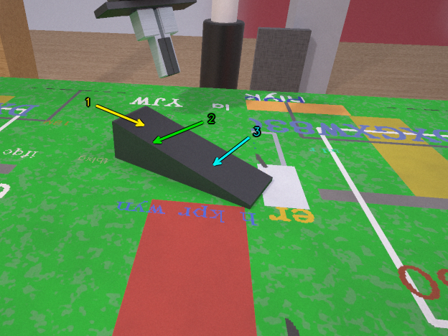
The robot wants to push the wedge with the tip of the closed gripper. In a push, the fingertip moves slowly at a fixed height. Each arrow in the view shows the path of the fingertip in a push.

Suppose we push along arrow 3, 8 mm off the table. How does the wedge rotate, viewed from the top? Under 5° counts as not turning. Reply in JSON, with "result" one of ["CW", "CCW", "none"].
{"result": "CW"}
